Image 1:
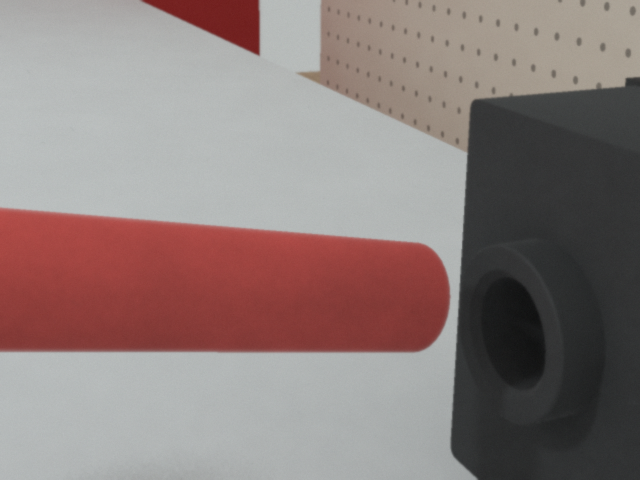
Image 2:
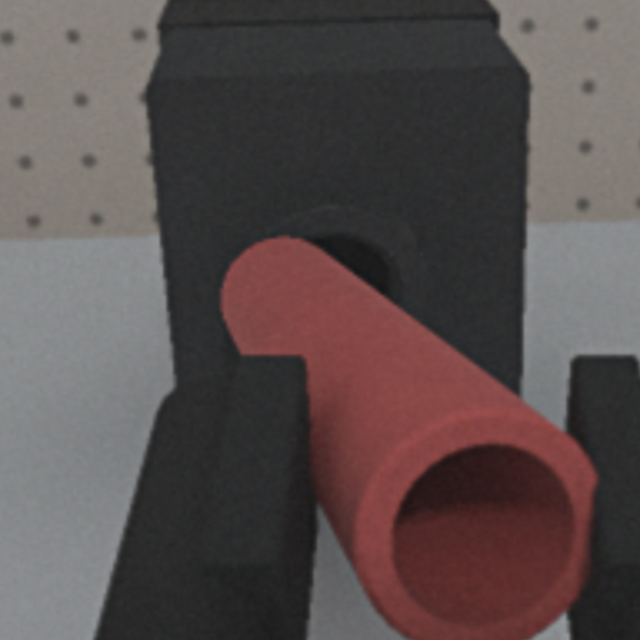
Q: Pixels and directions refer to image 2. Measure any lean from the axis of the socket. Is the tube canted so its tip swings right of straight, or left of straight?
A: Left
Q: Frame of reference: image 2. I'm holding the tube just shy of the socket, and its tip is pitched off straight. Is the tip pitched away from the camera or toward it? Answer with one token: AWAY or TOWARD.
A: AWAY
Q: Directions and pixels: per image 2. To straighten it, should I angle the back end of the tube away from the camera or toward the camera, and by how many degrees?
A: Away from the camera, 14 degrees
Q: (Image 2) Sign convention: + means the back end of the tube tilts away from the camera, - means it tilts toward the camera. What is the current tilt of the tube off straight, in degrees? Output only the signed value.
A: -14
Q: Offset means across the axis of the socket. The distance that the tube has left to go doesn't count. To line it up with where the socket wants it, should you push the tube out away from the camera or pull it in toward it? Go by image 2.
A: Push out
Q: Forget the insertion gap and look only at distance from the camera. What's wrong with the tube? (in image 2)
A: Too close to the camera.
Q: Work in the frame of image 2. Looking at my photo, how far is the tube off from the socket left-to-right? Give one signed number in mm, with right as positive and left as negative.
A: -10 mm
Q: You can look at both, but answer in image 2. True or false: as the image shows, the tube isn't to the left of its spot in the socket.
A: False
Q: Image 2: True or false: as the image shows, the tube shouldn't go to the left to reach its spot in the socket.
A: True
